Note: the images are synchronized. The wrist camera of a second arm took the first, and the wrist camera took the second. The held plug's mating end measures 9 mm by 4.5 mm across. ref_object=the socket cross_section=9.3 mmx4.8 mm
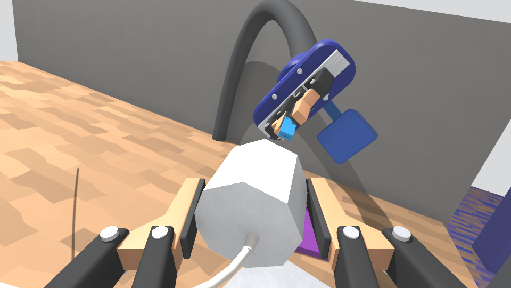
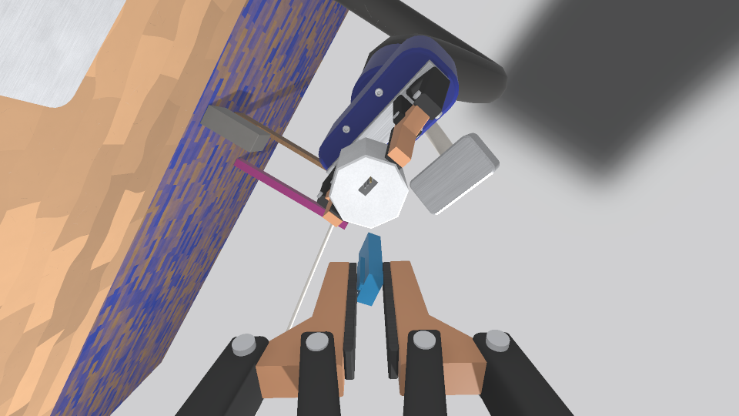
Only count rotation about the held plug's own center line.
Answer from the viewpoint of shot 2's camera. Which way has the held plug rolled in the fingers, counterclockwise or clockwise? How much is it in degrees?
22° clockwise

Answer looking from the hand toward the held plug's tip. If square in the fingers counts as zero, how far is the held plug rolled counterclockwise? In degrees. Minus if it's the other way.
-22

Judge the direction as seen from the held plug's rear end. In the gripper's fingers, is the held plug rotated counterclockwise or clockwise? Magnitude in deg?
22° clockwise

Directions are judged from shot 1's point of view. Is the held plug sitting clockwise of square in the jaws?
No
